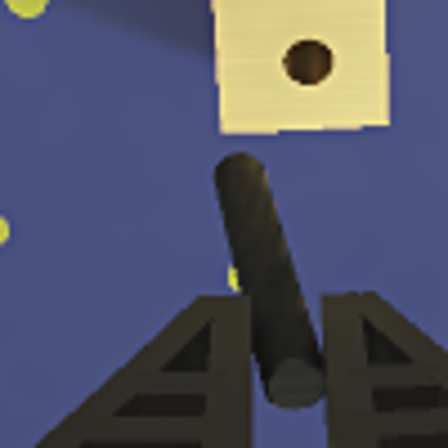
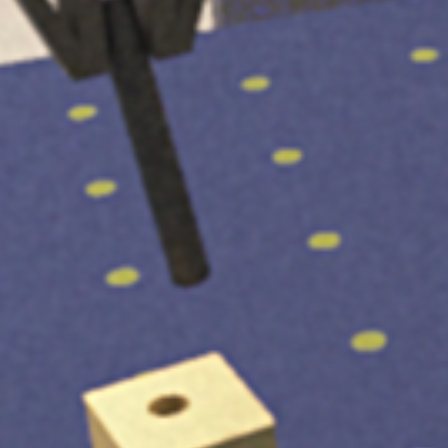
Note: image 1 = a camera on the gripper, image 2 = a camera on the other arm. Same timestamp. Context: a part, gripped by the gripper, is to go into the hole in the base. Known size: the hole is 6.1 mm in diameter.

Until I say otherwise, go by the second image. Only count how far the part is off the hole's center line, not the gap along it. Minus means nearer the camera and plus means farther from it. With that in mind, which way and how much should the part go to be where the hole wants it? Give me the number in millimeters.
-10.1 mm
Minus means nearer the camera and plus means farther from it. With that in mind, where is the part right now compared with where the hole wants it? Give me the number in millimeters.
+10.1 mm
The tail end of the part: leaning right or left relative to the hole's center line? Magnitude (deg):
Left, 7 degrees
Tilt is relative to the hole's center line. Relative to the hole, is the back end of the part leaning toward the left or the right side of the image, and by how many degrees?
Toward the left side, 7 degrees
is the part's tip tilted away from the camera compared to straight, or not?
yes
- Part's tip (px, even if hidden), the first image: (238, 174)
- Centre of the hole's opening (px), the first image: (308, 62)
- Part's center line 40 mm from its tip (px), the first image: (289, 360)
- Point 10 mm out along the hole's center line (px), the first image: (311, 94)
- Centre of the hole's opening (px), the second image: (168, 405)
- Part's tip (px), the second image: (192, 278)
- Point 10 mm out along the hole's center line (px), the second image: (158, 343)
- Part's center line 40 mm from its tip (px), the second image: (116, 20)
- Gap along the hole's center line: 13.6 mm
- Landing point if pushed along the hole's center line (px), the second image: (204, 361)
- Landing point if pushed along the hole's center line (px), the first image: (240, 125)
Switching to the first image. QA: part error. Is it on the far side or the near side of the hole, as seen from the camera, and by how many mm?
Far side, 8.2 mm
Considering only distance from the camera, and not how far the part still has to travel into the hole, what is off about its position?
It is too far from the camera
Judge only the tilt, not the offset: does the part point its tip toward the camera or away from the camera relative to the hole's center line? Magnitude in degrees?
0 degrees
